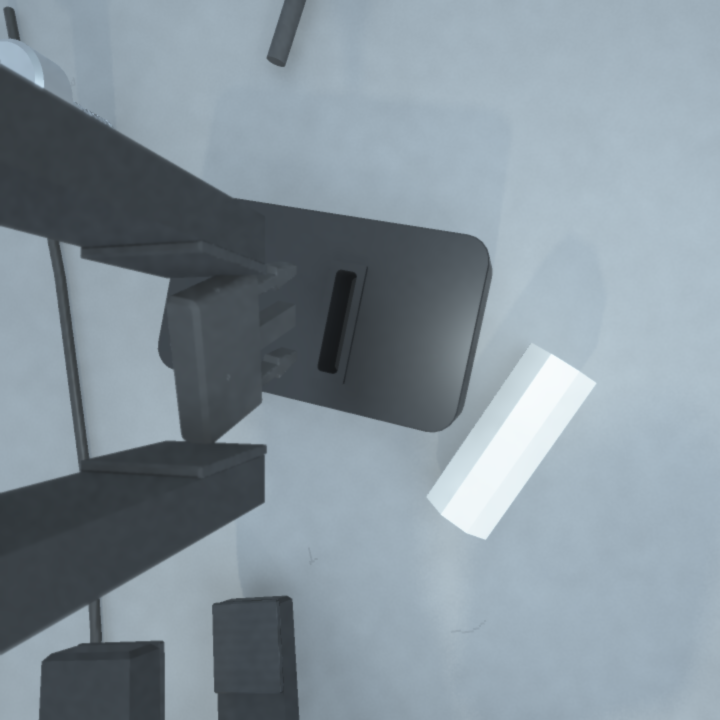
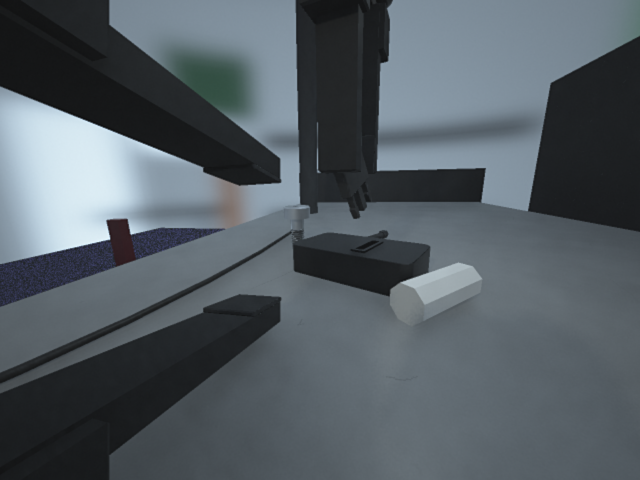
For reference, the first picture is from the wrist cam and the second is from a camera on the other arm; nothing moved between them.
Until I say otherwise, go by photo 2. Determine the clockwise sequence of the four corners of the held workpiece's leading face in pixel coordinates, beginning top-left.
[366, 200], [372, 200], [359, 218], [353, 218]
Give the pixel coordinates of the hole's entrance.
[367, 244]
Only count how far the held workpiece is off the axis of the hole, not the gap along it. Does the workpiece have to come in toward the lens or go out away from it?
in
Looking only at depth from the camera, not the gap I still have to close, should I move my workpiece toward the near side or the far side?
Toward the near side.
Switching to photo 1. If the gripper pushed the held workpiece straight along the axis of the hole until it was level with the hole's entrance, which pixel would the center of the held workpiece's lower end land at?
[321, 319]
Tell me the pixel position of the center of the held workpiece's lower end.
[288, 312]
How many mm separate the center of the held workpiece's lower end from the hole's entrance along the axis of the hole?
26.4 mm
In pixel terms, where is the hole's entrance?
[336, 321]
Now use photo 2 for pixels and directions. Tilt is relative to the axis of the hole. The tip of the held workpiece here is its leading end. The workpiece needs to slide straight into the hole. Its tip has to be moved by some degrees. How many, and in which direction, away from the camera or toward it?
21 degrees, toward the camera.
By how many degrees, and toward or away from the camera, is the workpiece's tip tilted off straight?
21 degrees, away from the camera.
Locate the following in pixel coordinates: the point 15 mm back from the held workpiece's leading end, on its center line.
[357, 191]
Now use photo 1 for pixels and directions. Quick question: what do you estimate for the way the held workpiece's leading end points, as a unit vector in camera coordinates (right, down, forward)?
[0.41, -0.40, 0.82]
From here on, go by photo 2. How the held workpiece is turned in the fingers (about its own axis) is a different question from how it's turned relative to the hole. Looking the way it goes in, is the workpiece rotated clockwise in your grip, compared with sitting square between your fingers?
Yes
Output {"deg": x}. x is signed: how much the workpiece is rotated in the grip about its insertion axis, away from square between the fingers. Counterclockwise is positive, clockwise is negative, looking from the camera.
{"deg": -14}
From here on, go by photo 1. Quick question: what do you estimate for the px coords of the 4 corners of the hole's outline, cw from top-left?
[336, 268], [357, 272], [336, 375], [316, 370]
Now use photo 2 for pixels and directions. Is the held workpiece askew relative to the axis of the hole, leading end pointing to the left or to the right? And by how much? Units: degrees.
16 degrees right
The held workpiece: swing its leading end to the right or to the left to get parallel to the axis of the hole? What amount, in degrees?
16 degrees left
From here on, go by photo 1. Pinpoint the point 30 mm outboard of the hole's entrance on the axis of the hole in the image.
[300, 314]
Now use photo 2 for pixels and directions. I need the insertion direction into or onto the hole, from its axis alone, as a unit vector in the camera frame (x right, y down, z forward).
[0.02, 0.97, 0.23]
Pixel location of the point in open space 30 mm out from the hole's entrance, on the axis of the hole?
[369, 204]
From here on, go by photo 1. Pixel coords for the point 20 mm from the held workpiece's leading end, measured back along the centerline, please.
[241, 342]
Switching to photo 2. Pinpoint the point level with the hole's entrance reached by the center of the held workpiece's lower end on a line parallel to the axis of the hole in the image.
[362, 243]
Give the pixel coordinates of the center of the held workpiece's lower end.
[363, 209]
